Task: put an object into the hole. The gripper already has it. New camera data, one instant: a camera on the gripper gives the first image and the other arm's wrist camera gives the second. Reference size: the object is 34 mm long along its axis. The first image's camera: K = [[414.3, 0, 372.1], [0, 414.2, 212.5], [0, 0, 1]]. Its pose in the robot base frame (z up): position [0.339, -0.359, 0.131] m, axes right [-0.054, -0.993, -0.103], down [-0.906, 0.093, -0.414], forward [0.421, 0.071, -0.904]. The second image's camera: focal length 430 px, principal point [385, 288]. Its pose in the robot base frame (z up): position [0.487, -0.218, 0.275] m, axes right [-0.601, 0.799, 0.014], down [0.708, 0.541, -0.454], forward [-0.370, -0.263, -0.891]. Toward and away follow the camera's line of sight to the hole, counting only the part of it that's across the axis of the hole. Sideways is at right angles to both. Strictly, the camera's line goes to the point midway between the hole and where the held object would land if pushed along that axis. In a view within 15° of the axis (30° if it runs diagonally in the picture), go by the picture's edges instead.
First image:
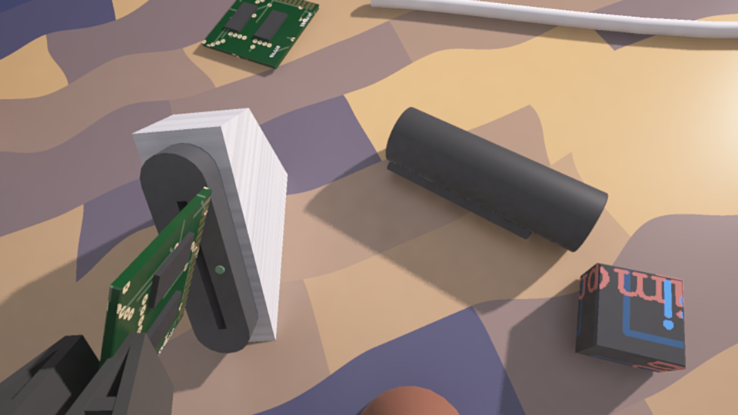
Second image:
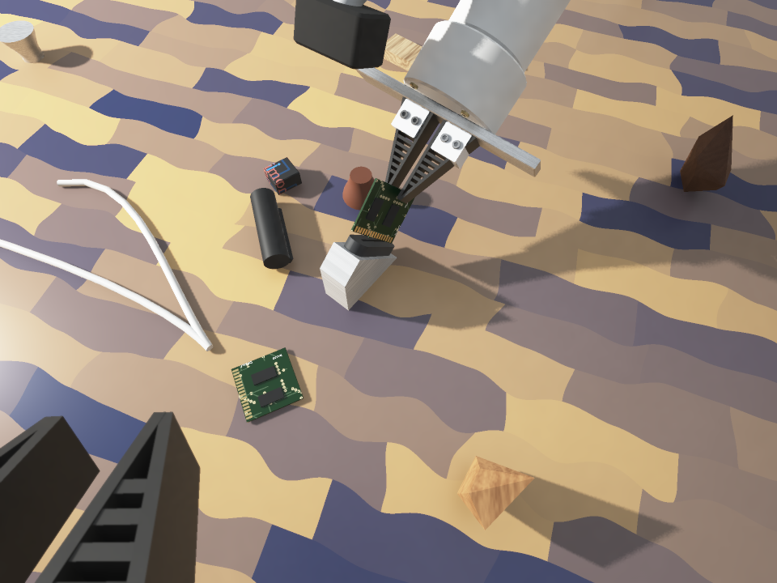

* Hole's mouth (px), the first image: [203, 270]
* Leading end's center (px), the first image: [193, 255]
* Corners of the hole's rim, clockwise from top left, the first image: [176, 201], [186, 200], [227, 329], [218, 329]
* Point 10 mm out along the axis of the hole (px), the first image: [183, 297]
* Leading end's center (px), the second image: [372, 237]
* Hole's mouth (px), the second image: [373, 240]
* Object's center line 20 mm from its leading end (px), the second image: [386, 208]
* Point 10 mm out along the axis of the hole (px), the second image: [381, 227]
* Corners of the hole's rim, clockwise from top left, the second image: [360, 239], [383, 239], [385, 241], [363, 241]
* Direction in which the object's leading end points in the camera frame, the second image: [-0.44, 0.85, 0.28]
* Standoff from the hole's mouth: 2 mm
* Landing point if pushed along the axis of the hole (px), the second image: [370, 240]
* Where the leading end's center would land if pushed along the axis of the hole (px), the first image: [197, 250]

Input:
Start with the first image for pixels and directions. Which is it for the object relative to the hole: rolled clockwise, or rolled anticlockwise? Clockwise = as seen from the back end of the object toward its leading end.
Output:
Clockwise

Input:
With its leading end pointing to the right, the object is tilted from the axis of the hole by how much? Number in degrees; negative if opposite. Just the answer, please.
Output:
-2.2

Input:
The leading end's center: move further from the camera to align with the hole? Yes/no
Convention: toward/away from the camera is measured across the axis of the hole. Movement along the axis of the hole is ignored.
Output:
Yes

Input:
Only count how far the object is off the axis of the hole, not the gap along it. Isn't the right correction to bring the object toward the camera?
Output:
No

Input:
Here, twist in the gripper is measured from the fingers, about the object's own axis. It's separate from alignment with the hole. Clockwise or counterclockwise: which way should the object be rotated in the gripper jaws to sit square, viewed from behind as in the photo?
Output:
Counterclockwise

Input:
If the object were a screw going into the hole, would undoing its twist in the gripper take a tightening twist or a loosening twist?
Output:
It would take a loosening twist of 26.2 degrees.

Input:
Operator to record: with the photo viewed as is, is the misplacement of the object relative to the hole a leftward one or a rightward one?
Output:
Leftward

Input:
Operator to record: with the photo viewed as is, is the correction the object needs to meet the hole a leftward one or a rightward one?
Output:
Rightward

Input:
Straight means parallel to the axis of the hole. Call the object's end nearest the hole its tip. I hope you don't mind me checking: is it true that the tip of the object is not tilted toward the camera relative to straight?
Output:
Yes

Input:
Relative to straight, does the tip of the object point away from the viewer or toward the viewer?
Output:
away
